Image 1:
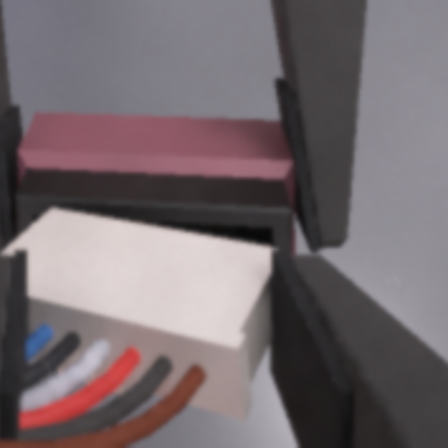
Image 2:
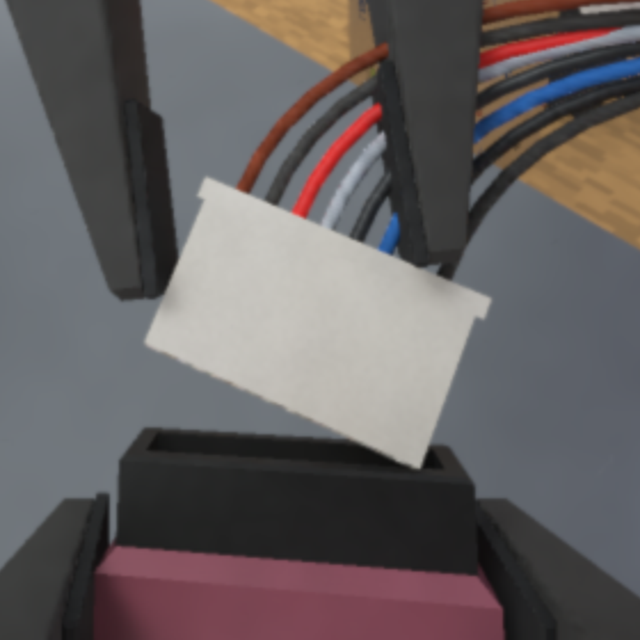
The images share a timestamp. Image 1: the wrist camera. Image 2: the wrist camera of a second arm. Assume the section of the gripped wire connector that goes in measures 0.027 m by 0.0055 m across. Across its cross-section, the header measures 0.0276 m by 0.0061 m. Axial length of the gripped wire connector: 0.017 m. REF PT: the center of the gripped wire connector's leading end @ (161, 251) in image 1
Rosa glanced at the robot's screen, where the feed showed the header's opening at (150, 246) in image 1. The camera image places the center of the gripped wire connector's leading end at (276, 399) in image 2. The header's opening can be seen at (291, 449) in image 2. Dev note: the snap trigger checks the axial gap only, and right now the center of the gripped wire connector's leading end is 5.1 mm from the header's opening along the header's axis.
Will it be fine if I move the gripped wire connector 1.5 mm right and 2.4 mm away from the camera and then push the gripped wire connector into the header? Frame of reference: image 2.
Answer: Not yet. Tilt the gripped wire connector's back end 22° left, pivoting on its leading end. Turn it 5° clockwise, as seen from its back end. Then make that move, and slide it straight in.
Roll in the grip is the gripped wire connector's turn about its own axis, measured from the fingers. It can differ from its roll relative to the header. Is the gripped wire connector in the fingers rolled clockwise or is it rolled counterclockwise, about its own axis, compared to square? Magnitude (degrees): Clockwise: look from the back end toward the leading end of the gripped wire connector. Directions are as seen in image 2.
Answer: Counterclockwise, 7°
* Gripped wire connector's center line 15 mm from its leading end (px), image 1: (97, 332)
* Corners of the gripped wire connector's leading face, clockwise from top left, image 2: (150, 335), (404, 451), (418, 471), (143, 345)
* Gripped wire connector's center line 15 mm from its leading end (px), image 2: (334, 250)
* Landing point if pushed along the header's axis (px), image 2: (276, 456)
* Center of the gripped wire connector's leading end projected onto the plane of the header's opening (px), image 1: (162, 226)
